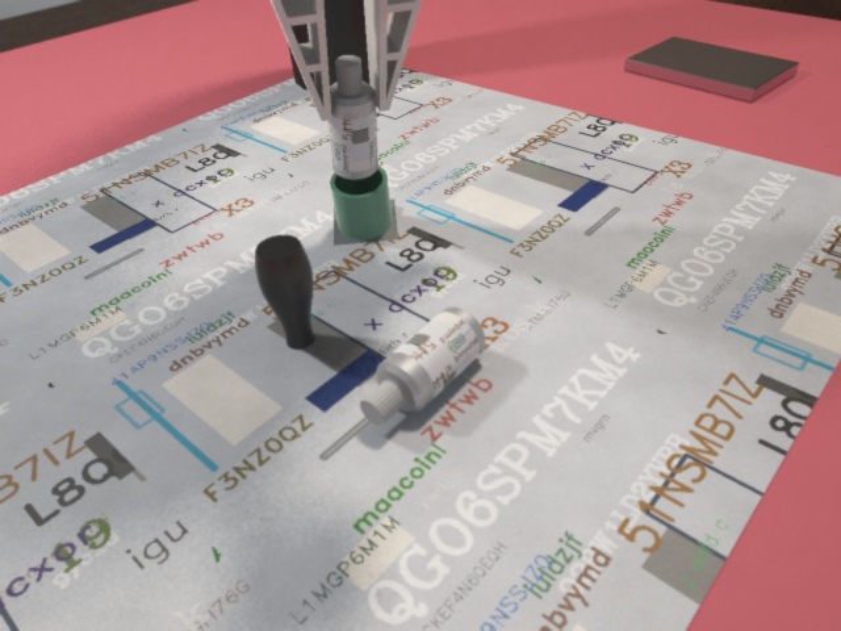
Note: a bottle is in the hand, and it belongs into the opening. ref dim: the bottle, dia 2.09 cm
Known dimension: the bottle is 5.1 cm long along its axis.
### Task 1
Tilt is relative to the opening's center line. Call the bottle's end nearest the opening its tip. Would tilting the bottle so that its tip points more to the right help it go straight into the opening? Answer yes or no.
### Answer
yes

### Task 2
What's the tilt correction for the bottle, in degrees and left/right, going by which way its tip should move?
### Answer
4° right

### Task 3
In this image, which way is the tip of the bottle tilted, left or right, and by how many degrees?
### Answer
Left, 4 degrees

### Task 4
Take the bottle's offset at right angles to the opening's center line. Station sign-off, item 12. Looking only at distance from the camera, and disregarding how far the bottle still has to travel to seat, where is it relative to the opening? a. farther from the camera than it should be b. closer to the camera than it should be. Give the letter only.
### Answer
a
